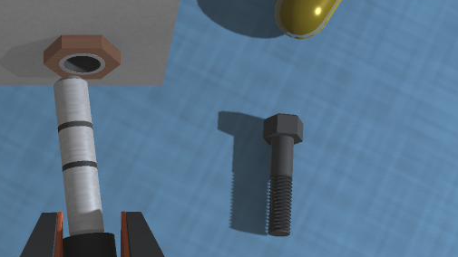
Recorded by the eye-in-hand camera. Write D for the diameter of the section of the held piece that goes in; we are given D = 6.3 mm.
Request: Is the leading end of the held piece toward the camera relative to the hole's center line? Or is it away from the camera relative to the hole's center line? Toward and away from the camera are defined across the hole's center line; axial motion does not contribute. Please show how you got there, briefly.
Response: Tip at [69, 80], hole at [82, 64]
Gap along the axis ≈ 2.6 mm
Pushed straight in, it lands at [69, 67]
Its miss has a component of 3.2 px away from the camera
Scale that way ≈ 2.46 px/mm
Offset = 3.2 / 2.46 = 1.3 mm
Answer: Away
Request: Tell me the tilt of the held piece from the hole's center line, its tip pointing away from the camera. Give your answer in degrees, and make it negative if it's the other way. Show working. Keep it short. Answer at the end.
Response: Tip at [69, 80]
30 mm back along its center line: [87, 238]
If it were straight, that would be at [70, 236]
The difference has a component of 2.6 px away from the camera
At about 1.33 px/mm, that's 2.6 / 1.33 = 2.0 mm
Its tail end leans asin(2.0 / 30) = 4° that way, so its tip points toward the camera
Answer: -4
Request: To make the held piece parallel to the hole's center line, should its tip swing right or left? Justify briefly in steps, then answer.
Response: Tip at [69, 80]
30 mm back along its center line: [87, 238]
If it were straight, that would be at [70, 236]
The difference has a component of 17.4 px right
At about 5.62 px/mm, that's 17.4 / 5.62 = 3.1 mm
Its tail end leans asin(3.1 / 30) = 6° that way, so its tip points left
Answer: Right
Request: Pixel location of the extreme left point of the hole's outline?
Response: [63, 64]
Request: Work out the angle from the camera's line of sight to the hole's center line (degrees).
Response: 63
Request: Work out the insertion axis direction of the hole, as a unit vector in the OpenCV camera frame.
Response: [-0.02, -0.97, 0.23]
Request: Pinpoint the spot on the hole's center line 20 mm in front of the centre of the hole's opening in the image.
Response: [82, 166]
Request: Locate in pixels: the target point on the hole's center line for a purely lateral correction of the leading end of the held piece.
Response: [82, 77]
